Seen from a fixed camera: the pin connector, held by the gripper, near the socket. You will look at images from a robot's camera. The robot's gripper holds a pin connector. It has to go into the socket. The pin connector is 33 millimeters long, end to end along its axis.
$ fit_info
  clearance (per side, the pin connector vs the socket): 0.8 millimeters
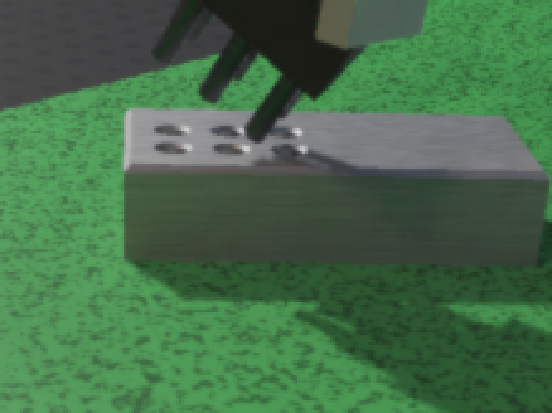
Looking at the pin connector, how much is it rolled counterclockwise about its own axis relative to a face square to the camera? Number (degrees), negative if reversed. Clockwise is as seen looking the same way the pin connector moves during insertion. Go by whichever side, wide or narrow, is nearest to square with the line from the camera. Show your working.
Across its bottom, its midline runs from [169, 38] to [271, 127]
Square to the camera, that would run from [165, 42] to [274, 123]
So it's rolled about 8° clockwise
Answer: -8
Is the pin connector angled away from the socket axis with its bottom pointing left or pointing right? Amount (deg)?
Left, 27 deg
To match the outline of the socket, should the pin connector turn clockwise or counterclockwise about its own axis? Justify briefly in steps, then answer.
Across its bottom, its midline runs from [169, 38] to [271, 127]
Matched to the socket, that would run from [161, 53] to [278, 112]
So it's rolled about 25° clockwise
Answer: Counterclockwise
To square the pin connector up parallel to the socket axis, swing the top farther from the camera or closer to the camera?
Farther
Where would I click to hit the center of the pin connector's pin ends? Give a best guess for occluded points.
[220, 83]
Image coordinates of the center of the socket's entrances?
[229, 139]
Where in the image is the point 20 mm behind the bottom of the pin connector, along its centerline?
[270, 7]
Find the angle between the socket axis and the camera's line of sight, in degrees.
73 deg
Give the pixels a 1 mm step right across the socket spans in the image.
4.8
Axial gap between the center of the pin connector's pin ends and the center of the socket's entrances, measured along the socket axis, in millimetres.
11.8 mm
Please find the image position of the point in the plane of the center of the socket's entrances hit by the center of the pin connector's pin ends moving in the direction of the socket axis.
[218, 141]
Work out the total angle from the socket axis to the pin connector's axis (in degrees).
35 deg
